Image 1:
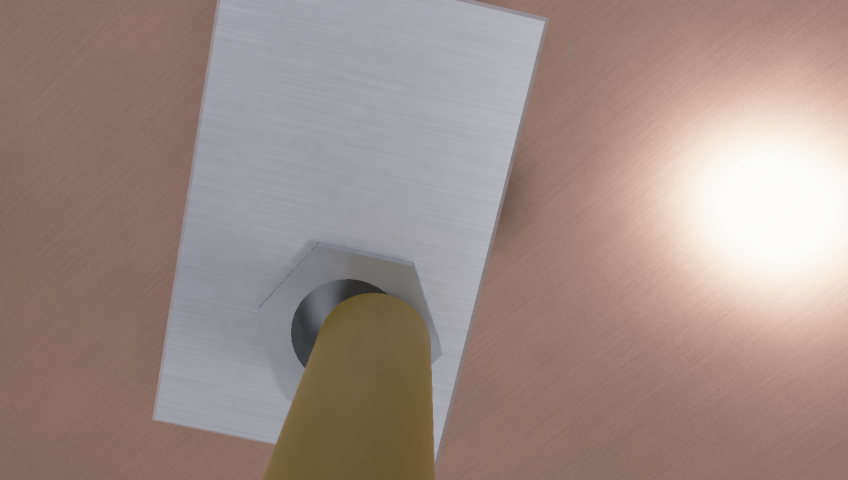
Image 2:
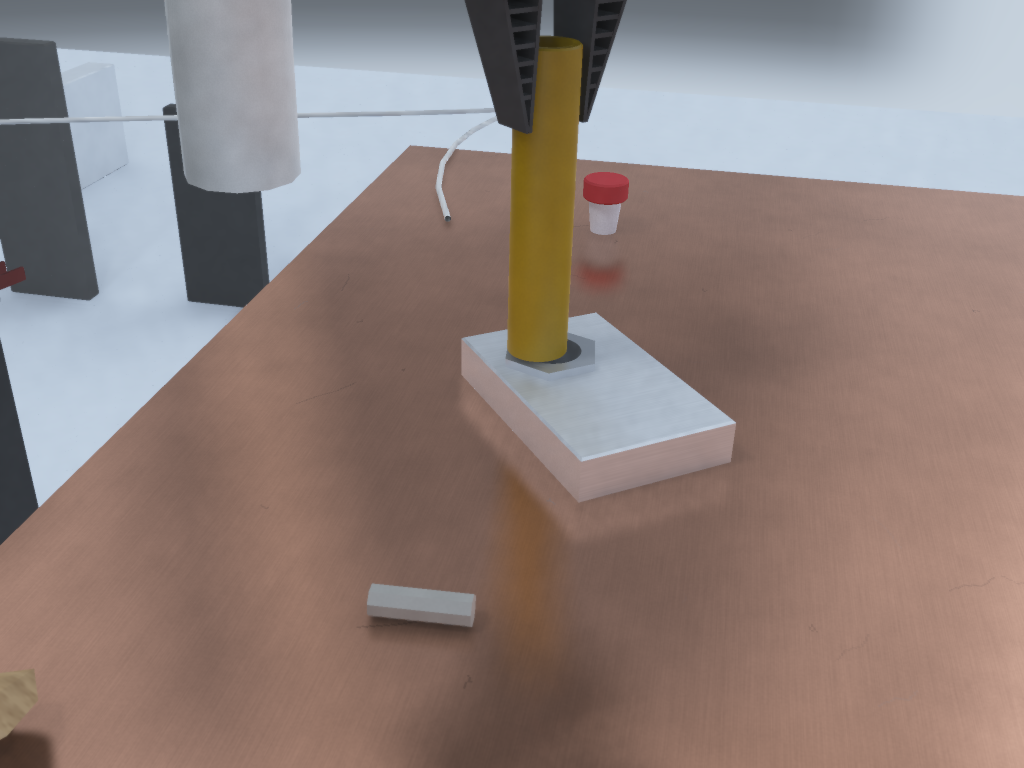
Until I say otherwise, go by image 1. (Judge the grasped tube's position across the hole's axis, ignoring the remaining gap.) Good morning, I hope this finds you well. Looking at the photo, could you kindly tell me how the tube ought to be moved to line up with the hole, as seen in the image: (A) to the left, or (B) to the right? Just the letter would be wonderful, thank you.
A
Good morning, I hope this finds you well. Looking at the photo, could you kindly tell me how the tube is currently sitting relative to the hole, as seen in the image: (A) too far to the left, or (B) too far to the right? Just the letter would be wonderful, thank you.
B
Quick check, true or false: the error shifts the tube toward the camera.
False
